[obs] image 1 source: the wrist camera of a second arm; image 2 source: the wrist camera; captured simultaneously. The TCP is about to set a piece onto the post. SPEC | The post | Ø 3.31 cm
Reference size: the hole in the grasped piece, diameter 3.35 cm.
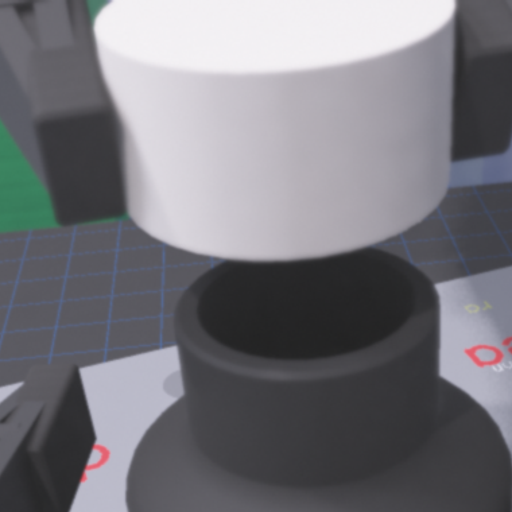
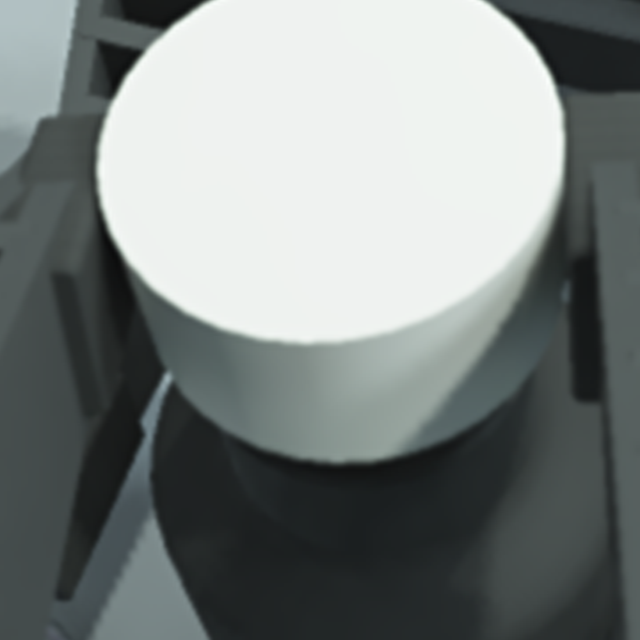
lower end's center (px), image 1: (286, 180)
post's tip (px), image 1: (305, 300)
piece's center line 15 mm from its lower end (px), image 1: (277, 55)
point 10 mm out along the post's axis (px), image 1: (300, 227)
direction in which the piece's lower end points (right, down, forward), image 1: [0.06, 0.81, 0.58]
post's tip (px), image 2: (363, 329)
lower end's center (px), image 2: (354, 273)
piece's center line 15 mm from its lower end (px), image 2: (335, 176)
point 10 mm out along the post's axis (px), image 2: (352, 277)
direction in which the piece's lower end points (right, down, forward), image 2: [0.11, 0.60, 0.79]
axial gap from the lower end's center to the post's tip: 15 mm
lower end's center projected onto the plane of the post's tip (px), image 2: (371, 352)
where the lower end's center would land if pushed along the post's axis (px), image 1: (294, 291)
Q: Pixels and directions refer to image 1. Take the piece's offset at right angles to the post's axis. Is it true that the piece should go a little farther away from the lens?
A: No
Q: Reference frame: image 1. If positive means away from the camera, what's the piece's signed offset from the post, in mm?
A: +2 mm
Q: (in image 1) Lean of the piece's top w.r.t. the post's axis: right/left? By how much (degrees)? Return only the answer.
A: 0°
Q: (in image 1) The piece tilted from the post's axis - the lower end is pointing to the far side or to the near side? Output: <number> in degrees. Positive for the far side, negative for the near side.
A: 2
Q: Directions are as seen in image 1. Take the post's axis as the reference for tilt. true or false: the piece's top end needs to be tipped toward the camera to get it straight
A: false
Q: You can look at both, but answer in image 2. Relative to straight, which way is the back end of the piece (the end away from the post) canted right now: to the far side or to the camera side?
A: Far side
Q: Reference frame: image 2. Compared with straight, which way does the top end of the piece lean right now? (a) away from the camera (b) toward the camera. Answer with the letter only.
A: a
